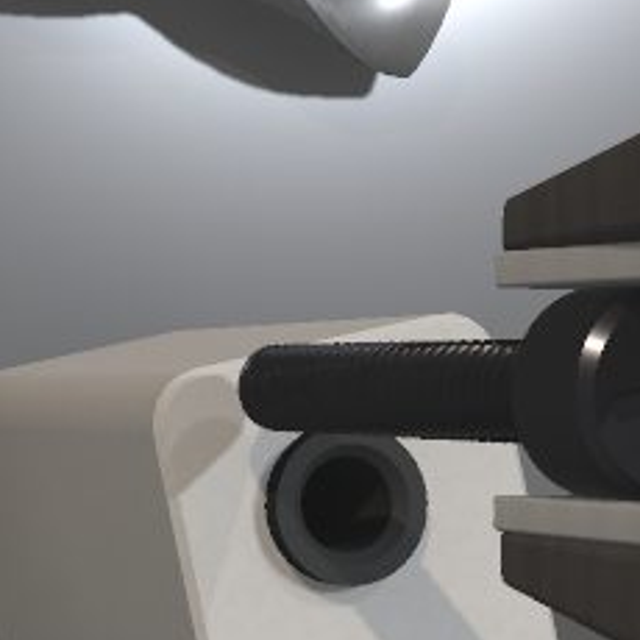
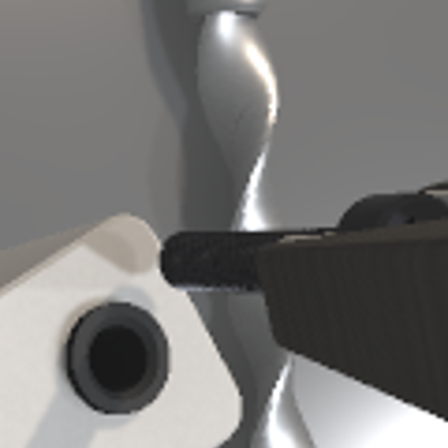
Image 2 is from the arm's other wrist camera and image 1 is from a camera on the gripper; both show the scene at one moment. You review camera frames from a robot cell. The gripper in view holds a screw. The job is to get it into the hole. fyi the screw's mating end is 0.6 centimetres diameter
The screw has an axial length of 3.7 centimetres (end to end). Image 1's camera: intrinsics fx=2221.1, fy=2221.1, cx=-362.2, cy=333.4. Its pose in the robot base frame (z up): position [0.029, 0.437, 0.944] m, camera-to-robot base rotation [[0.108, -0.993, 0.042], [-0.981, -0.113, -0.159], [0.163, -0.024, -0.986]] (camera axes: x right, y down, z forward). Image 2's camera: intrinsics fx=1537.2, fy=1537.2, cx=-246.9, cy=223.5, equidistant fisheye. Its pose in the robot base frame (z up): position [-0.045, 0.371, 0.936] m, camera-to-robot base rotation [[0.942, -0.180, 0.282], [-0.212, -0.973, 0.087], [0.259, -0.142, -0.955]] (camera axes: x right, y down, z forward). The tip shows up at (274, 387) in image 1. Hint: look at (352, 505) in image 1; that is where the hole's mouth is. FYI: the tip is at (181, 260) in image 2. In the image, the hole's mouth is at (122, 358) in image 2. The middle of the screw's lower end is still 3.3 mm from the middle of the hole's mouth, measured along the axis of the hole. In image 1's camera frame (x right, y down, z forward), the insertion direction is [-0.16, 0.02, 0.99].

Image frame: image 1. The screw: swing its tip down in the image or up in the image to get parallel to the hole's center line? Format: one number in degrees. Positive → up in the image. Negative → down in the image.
0

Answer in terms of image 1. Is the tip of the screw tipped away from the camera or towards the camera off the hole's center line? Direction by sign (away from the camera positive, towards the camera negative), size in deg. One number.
-7

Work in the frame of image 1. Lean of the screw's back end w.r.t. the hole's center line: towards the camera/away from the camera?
Away

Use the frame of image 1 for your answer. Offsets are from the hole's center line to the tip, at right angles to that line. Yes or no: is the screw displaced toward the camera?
Yes

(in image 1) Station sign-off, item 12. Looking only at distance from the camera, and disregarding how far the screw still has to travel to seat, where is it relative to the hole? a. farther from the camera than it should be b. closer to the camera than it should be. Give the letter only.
b
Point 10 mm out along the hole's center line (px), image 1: (426, 513)
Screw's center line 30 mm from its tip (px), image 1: (585, 392)
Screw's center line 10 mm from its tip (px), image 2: (238, 261)
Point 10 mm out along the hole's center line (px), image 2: (172, 351)
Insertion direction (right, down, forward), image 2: [-0.26, 0.14, 0.96]
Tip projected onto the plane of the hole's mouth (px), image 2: (165, 264)
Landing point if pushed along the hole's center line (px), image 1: (252, 387)
